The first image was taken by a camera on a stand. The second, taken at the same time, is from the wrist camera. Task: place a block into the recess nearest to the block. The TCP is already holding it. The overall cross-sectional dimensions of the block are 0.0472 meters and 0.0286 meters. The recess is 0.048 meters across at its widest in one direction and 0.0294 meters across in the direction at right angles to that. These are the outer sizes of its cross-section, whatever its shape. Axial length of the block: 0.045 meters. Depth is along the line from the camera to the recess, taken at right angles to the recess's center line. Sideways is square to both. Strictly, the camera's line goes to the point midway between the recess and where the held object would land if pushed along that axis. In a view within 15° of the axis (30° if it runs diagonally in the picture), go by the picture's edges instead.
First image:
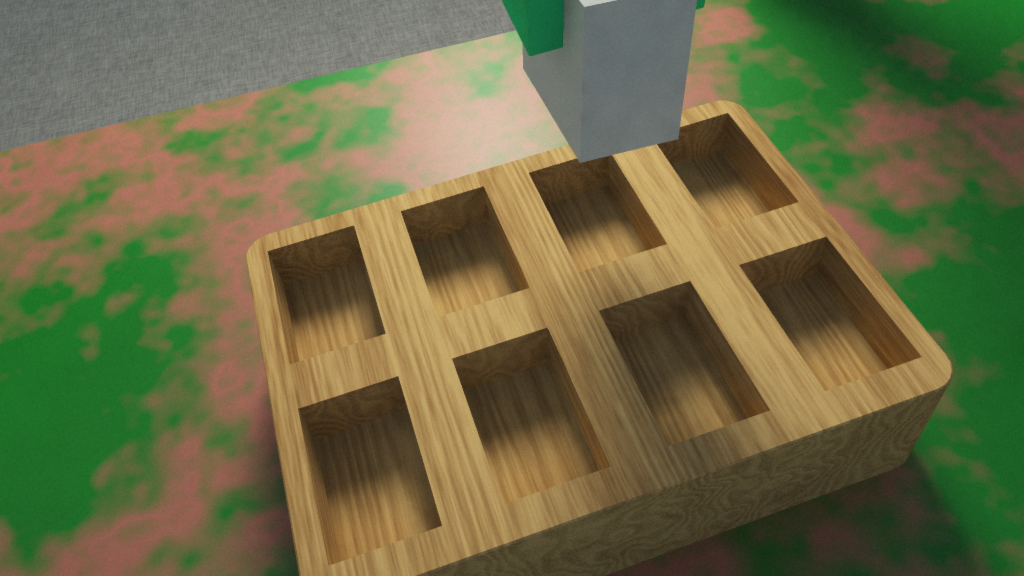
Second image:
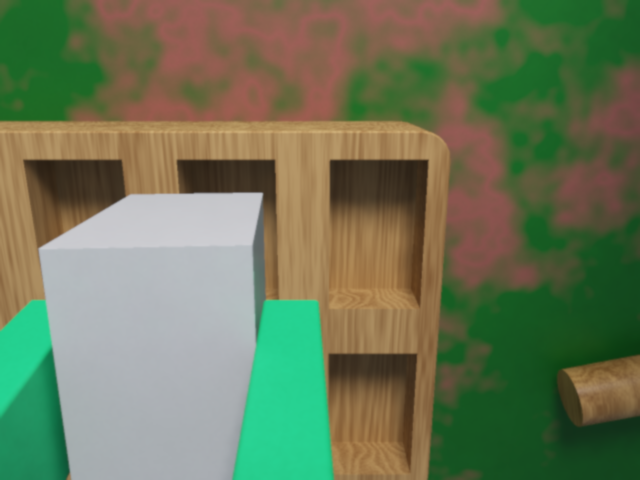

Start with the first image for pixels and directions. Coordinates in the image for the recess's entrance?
[594, 206]
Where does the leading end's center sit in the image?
[596, 102]
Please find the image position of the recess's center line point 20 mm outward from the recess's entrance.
[593, 161]
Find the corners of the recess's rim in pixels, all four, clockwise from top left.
[528, 172], [608, 148], [667, 244], [579, 272]
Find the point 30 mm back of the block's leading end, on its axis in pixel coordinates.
[600, 6]
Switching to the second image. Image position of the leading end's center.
[203, 295]
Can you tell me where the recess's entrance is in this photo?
[229, 237]
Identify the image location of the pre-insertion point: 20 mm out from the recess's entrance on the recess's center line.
[217, 257]
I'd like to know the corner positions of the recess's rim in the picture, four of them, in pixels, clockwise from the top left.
[176, 159], [275, 159], [279, 308], [188, 308]
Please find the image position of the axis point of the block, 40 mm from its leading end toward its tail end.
[167, 383]
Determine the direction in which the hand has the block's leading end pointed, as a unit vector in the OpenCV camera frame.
[-0.07, -0.25, 0.96]
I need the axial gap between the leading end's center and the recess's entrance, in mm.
44 mm
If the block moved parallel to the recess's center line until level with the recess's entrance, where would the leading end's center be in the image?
[233, 241]
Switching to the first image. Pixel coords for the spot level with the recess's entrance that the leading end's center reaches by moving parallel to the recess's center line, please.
[599, 208]
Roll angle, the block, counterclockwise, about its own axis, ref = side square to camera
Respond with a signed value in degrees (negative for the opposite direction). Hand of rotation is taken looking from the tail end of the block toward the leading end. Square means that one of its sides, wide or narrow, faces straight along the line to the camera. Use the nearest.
23
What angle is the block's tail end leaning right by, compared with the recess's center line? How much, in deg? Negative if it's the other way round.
3
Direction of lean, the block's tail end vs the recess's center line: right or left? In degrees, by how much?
right, 3°
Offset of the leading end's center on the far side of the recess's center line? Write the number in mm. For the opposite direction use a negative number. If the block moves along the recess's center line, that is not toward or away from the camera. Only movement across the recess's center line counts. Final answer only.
-1
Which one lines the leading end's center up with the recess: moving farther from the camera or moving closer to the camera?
farther
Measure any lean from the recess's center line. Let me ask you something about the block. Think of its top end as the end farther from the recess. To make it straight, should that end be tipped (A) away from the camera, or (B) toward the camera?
B
